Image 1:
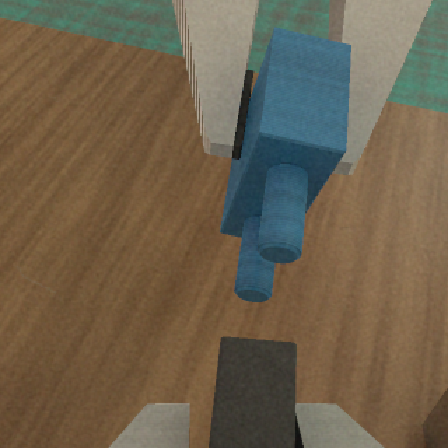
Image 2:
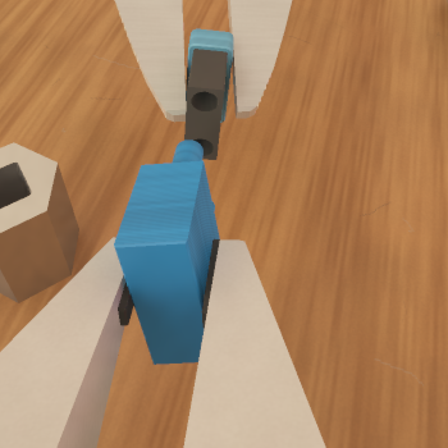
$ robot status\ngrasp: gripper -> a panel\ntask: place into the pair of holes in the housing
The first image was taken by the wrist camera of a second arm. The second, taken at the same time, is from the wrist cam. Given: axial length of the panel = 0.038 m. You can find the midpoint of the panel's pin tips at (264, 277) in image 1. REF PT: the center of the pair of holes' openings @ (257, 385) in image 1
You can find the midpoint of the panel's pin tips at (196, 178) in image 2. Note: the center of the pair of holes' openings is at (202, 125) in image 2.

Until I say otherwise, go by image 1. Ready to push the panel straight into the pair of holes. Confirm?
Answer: No. Tilt the panel's rear end 3° left and 10° away from the camera, pivoting on its tip. Roll it 14° clockwise, as seen from its rear end. Then guide it straight in.
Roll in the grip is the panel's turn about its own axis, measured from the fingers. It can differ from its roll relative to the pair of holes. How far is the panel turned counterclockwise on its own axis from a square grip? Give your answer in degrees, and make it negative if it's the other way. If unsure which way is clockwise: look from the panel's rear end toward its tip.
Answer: 7
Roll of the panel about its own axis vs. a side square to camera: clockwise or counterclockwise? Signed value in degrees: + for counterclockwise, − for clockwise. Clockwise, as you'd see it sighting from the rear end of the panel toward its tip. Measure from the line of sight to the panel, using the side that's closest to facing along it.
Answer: 11
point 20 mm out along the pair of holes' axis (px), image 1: (264, 269)
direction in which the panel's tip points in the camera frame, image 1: [-0.17, 0.85, -0.51]
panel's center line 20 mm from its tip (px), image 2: (183, 237)
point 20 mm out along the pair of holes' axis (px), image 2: (195, 183)
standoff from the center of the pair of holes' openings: 18 mm
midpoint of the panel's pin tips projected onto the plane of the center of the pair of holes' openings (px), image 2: (202, 125)
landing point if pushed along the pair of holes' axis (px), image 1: (257, 385)
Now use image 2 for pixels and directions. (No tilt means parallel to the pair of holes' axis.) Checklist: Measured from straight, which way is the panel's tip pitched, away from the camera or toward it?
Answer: The tip is pitched 9° away from the camera.
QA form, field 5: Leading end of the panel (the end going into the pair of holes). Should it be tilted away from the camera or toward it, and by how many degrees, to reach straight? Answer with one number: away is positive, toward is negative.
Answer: -9°
